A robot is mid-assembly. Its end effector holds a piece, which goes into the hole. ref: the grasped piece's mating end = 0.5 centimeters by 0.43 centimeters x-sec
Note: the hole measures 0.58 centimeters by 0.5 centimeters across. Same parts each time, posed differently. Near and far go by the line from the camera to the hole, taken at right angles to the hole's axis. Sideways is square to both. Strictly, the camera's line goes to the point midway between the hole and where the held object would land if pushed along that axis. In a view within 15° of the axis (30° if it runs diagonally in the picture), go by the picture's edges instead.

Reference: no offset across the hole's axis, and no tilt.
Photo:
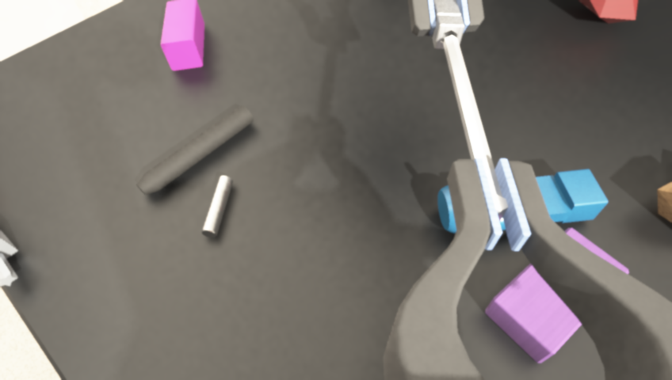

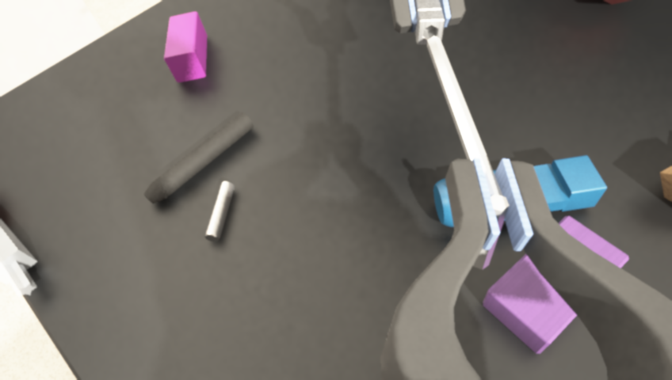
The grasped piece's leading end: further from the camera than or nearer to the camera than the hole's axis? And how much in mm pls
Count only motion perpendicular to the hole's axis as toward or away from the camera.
further, 1 mm
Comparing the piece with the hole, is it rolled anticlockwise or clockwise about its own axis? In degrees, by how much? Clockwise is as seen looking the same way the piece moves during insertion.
anticlockwise, 4°
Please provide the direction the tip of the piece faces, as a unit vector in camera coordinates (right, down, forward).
[-0.05, -0.77, 0.64]

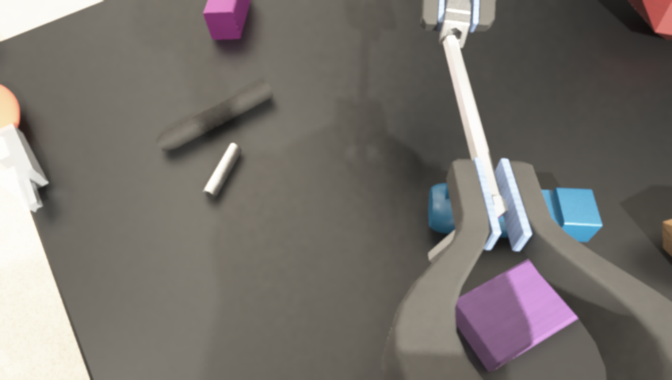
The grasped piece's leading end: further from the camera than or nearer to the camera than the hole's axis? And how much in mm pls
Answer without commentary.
further, 1 mm
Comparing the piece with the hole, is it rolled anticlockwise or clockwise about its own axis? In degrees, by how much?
clockwise, 21°
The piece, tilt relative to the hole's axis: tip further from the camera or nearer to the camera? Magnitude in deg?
further, 1°
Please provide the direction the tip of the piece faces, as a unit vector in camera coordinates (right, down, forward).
[0.03, -0.77, 0.63]

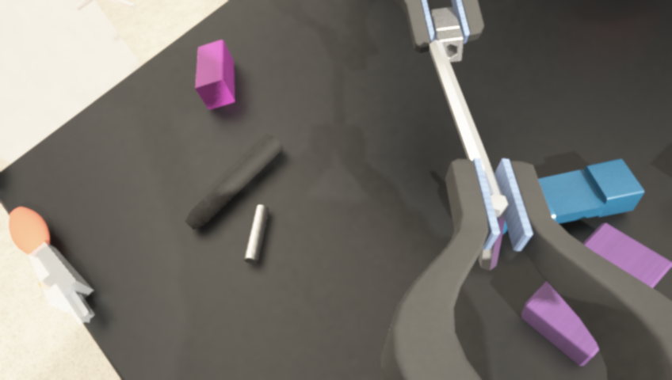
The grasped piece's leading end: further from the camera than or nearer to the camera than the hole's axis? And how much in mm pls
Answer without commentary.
nearer, 5 mm
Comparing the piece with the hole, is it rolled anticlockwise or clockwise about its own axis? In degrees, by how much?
anticlockwise, 2°
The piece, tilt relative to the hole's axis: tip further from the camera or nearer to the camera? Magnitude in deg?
0°
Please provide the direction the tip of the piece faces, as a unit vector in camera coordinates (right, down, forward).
[-0.04, -0.75, 0.66]

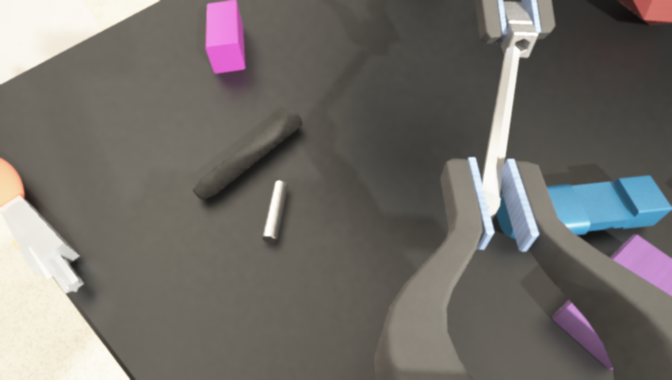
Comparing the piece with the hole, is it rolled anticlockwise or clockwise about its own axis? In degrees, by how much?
0°
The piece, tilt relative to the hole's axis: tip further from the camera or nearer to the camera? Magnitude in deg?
further, 13°
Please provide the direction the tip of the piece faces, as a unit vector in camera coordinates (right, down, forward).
[0.35, -0.71, 0.62]

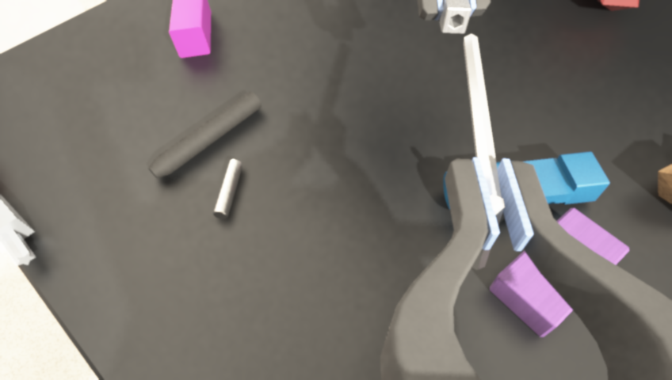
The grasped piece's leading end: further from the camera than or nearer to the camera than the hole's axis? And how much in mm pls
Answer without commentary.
further, 3 mm
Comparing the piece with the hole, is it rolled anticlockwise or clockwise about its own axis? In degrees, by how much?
anticlockwise, 8°
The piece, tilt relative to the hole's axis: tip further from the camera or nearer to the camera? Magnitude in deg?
further, 3°
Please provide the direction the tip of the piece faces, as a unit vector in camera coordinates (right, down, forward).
[0.13, -0.77, 0.62]
